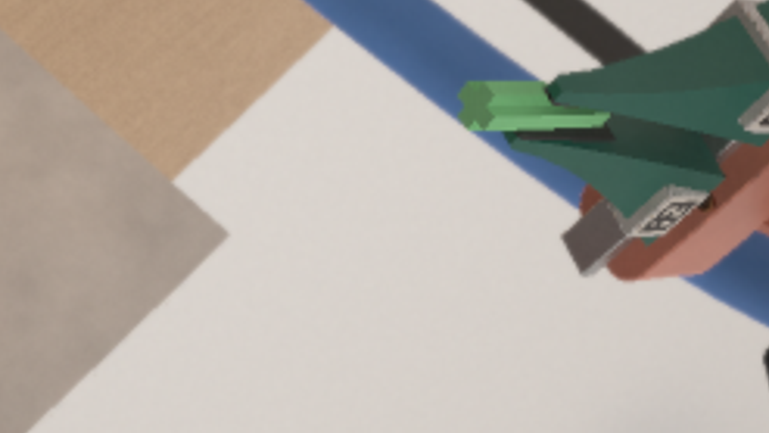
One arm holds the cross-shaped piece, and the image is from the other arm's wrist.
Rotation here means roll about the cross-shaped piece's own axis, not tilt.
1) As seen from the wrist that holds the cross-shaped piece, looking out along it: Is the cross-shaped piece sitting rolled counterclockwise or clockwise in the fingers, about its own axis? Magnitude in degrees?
clockwise, 6°
